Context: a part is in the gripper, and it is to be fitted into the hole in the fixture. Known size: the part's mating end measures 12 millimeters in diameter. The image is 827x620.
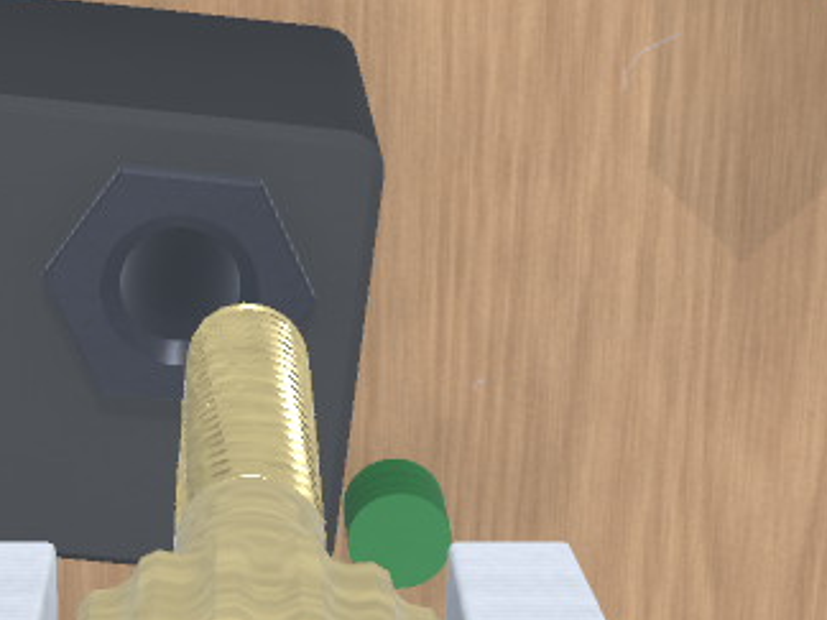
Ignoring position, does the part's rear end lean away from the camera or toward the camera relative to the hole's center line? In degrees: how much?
0°
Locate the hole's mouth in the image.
[179, 290]
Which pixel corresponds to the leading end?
[247, 358]
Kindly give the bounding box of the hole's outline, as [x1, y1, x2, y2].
[119, 233, 240, 347]
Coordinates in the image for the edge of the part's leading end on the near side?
[250, 302]
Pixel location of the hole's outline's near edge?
[182, 233]
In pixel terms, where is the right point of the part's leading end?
[306, 361]
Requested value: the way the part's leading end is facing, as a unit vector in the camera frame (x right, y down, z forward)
[-0.01, -0.28, 0.96]
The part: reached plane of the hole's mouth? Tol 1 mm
No
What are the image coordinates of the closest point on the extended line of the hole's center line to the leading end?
[172, 351]
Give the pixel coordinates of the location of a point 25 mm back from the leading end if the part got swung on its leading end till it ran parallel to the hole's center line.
[246, 466]
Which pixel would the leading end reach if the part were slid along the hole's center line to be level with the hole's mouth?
[247, 297]
